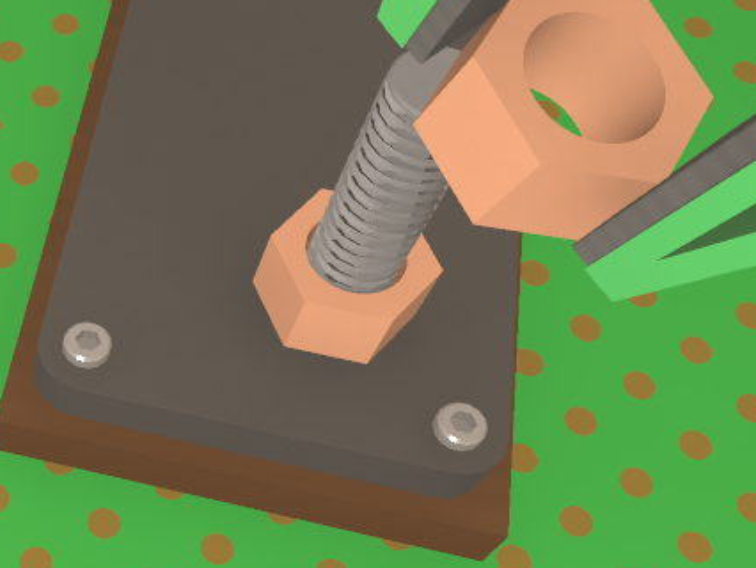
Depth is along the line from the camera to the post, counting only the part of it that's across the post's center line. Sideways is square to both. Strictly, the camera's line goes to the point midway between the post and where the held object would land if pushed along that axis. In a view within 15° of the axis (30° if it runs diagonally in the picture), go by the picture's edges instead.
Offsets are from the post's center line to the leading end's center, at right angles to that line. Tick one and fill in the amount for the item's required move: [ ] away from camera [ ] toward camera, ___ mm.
Away from camera, 11.1 mm

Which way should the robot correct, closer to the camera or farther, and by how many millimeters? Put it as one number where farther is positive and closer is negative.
+11.1 mm

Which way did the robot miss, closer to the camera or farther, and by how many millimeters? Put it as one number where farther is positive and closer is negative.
-11.1 mm

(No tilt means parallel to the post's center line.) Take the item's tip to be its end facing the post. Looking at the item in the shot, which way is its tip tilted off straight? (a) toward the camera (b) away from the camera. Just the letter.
b

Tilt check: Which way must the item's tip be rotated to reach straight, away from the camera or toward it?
The tip must be rotated 5° toward the camera.

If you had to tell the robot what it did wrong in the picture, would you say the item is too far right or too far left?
I'd say it's too far right.

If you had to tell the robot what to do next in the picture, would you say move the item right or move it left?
I'd say move it left.

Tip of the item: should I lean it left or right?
Right.
